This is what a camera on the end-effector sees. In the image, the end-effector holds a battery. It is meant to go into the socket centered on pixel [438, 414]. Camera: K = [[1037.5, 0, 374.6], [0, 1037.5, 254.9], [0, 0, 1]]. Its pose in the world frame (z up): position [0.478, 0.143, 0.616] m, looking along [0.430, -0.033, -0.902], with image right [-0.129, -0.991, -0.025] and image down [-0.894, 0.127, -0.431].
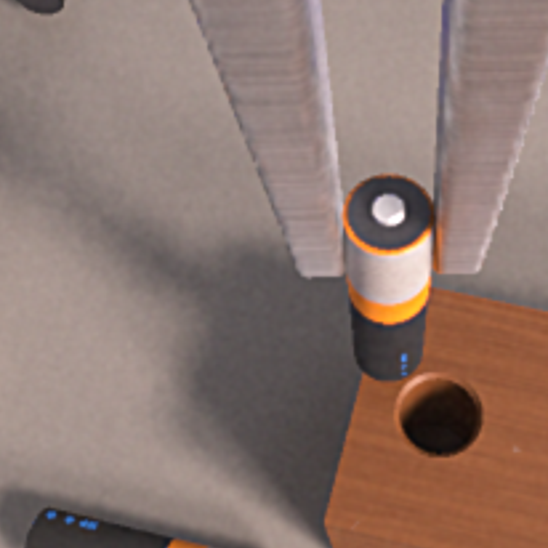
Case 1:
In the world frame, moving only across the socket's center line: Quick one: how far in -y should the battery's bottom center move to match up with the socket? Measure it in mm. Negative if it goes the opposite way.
+6.5
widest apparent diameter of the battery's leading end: 67 px
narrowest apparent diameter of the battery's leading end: 62 px
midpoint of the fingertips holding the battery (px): [389, 253]
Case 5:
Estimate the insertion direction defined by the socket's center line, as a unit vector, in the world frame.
[0.00, 0.00, -1.00]
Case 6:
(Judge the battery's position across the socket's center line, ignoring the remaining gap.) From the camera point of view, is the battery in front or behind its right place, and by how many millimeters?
Behind, 7.8 mm
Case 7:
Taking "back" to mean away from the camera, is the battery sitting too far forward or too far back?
too far back
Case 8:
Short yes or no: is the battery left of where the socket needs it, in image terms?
Yes
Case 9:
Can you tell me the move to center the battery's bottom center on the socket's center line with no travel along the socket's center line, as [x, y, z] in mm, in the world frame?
[-9.0, -6.5, 0.0]
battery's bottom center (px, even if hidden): [388, 349]
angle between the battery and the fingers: 1 deg
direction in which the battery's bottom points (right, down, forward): [0.01, 0.43, 0.90]
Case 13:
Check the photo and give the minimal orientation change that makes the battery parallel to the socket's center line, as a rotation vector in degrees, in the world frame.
[-1, 0, 0]
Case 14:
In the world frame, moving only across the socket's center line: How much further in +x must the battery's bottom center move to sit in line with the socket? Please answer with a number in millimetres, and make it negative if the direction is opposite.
-9.0
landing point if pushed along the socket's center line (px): [388, 364]
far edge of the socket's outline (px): [439, 376]
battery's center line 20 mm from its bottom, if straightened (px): [386, 297]
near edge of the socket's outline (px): [438, 452]
